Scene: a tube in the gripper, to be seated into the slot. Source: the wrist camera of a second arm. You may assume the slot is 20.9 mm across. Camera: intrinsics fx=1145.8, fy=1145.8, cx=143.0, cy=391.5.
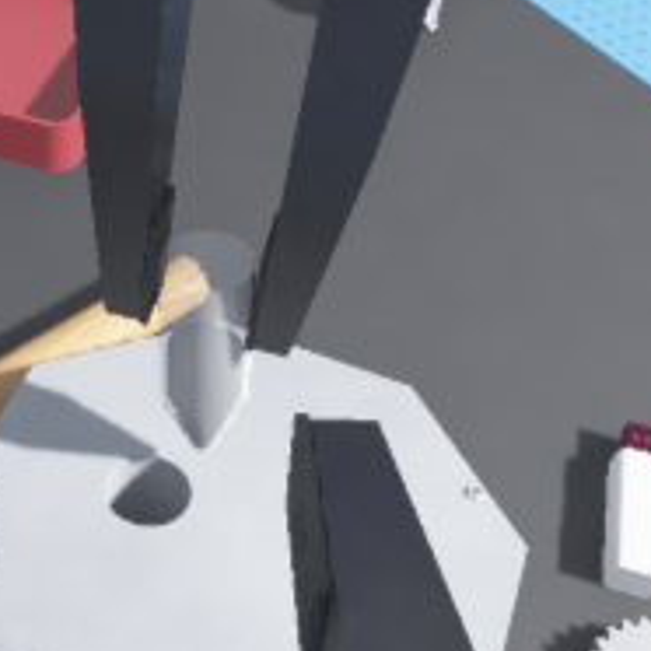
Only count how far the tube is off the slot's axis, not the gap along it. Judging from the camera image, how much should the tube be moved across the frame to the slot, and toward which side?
11.0 mm toward the left

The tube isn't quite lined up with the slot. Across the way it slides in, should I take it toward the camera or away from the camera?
toward

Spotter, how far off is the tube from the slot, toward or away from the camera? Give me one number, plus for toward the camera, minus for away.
-9.0 mm

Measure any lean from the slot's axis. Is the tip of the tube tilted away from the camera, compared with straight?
No

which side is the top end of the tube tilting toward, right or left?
left
